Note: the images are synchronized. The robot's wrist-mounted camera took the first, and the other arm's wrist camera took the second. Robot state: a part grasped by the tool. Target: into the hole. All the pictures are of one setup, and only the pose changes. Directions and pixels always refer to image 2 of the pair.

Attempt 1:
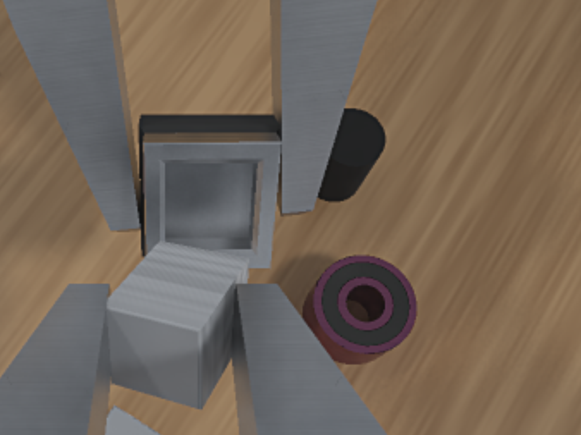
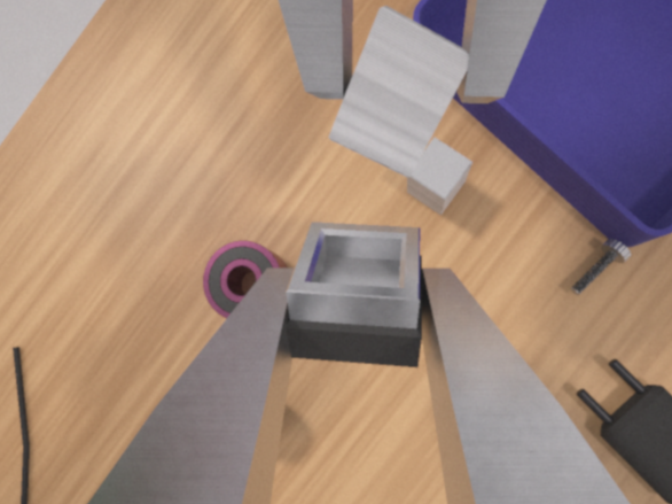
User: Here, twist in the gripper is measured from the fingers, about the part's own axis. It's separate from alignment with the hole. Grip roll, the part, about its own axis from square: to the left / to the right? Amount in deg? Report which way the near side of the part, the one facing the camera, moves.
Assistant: 1.6° right
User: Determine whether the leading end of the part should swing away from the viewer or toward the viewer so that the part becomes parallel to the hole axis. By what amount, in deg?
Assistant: 5.3° away
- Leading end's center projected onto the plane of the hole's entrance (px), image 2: (370, 238)
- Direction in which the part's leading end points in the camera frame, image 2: [-0.41, 0.73, 0.55]

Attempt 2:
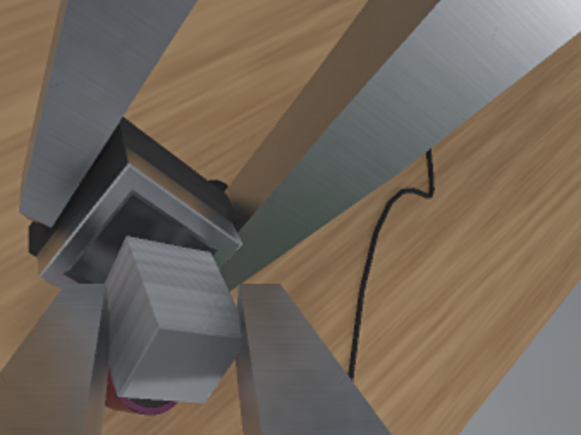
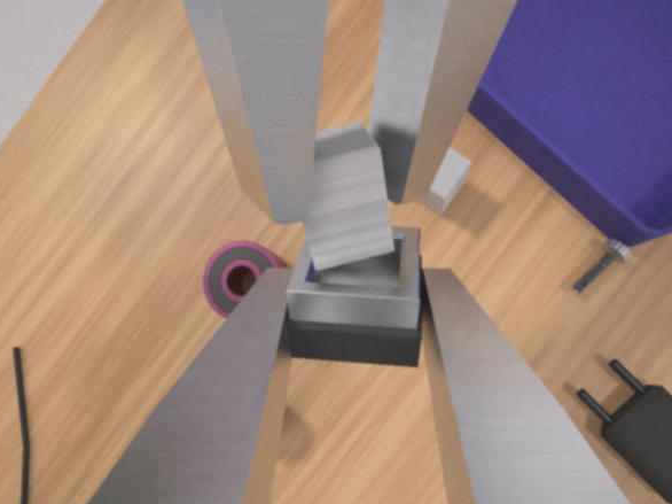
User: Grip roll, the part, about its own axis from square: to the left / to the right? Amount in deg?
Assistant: 24.9° left
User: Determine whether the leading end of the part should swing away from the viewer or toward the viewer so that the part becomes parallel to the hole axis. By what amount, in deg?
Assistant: 3.2° away
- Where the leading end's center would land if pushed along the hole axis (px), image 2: (348, 253)
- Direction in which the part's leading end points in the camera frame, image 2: [0.17, 0.77, 0.62]

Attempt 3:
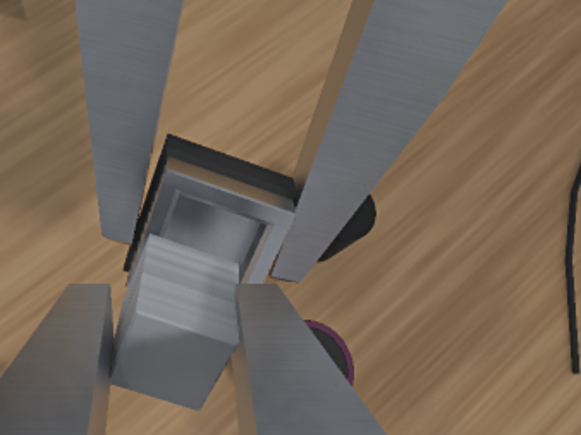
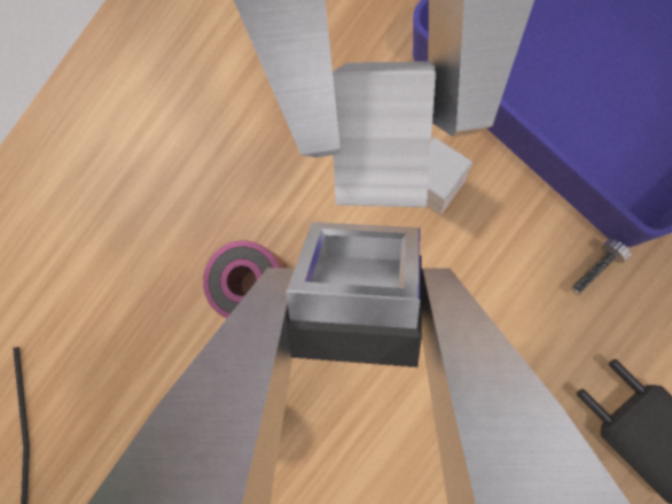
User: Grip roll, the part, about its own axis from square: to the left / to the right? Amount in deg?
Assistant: 19.8° left
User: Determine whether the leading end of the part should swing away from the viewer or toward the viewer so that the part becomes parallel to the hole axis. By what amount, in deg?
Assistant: 8.3° away
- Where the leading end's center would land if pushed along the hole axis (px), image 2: (382, 254)
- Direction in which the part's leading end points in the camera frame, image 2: [0.02, 0.83, 0.55]

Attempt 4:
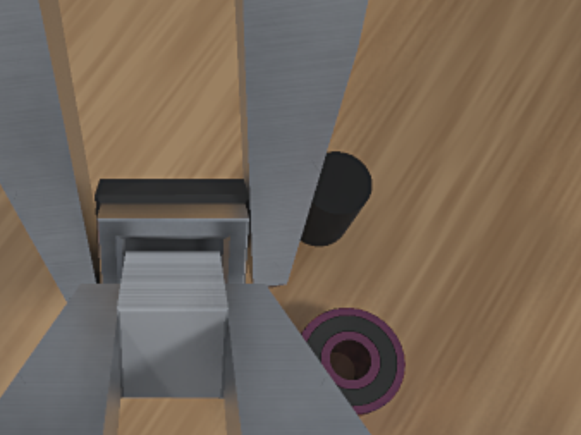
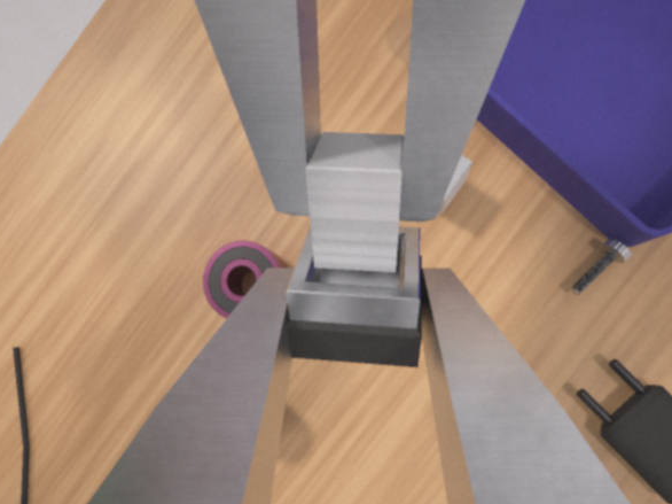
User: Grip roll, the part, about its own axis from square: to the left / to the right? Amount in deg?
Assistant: 0.0°
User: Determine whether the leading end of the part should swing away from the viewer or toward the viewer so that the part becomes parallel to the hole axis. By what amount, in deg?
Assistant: 0.0°
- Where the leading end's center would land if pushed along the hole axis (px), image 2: (359, 255)
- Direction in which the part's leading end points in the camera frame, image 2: [0.01, 0.74, 0.67]
